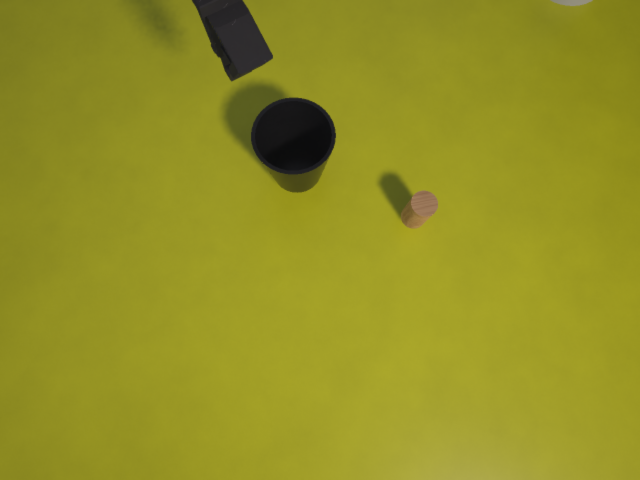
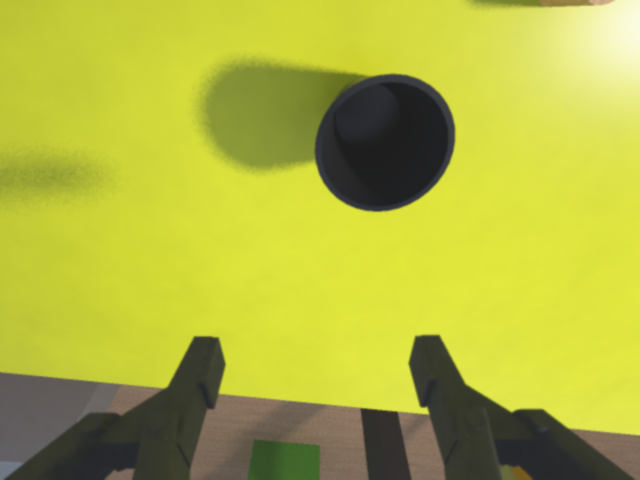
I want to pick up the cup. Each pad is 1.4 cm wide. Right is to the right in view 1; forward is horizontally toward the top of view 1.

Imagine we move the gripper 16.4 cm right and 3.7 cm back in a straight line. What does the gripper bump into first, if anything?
Nothing
